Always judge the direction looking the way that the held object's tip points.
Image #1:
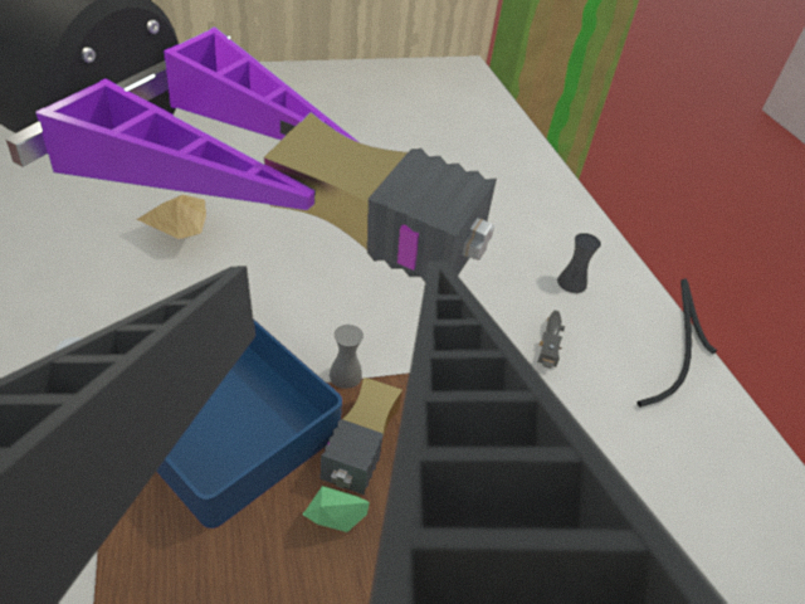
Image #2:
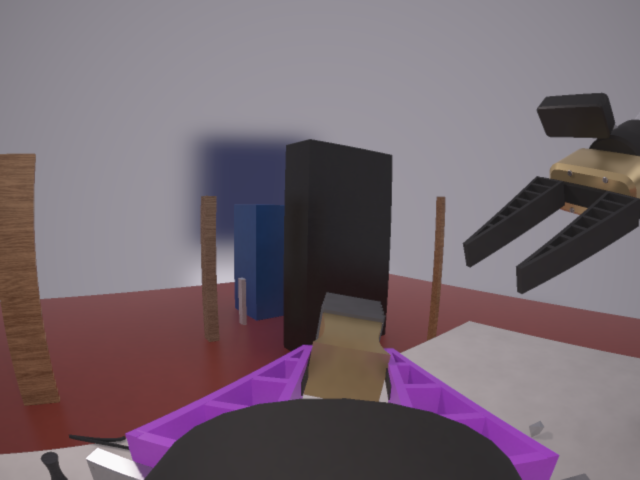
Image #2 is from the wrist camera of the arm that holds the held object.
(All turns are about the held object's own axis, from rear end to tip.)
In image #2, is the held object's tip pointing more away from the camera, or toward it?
Away
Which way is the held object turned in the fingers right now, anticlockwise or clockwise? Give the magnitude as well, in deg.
8.2 degrees clockwise
